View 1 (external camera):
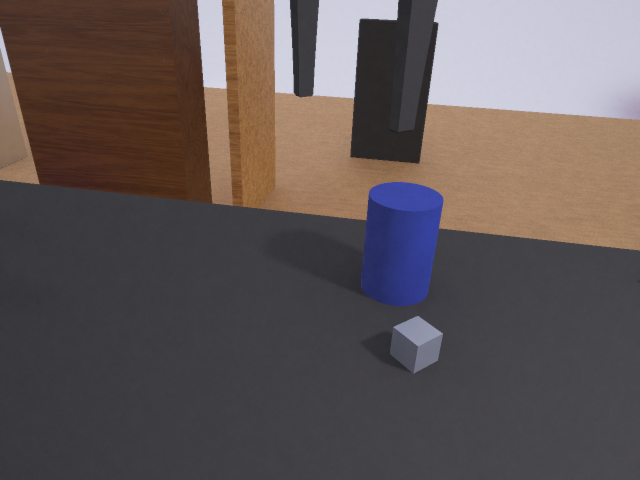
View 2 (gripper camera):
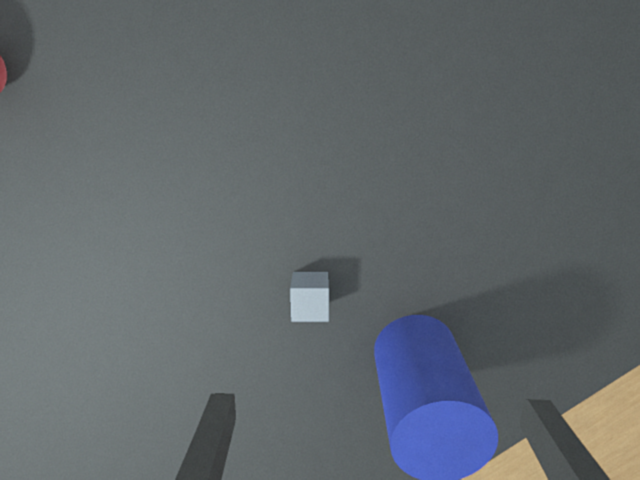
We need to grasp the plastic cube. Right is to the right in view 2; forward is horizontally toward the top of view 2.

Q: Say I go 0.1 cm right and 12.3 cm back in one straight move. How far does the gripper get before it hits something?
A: All the way
